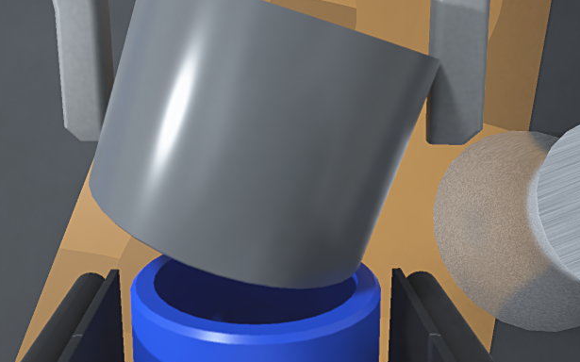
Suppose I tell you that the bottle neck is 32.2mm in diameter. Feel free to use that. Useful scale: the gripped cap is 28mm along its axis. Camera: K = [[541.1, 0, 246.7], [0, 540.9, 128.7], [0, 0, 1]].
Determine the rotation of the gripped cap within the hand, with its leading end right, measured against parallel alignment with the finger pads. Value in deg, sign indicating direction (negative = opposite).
-19.0

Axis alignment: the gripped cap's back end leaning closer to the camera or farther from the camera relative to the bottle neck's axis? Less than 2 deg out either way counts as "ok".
Closer

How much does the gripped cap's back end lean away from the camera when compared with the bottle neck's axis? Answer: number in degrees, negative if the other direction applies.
-5.3

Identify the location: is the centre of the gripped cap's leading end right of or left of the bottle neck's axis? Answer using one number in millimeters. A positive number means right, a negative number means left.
-4

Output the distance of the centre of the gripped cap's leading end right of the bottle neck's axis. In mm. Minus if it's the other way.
-4

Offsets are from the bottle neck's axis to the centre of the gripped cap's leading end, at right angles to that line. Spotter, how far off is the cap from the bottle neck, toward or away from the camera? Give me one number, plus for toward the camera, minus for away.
-6 mm

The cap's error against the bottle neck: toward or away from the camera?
Away

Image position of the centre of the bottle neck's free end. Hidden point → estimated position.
[255, 275]

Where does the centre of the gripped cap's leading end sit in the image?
[227, 210]

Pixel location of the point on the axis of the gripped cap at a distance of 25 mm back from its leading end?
[284, 37]

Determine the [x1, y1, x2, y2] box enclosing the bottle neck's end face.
[135, 236, 375, 334]

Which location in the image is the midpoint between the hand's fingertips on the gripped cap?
[263, 140]

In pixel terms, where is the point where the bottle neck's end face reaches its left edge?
[137, 276]

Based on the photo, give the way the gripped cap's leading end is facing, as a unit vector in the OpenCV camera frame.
[-0.30, 0.93, 0.21]

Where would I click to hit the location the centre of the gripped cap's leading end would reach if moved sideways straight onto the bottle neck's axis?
[254, 222]

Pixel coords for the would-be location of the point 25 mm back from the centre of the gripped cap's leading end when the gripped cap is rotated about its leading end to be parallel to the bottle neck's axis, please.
[224, 28]

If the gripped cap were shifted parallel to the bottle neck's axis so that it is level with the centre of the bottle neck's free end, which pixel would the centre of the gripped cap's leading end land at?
[228, 258]
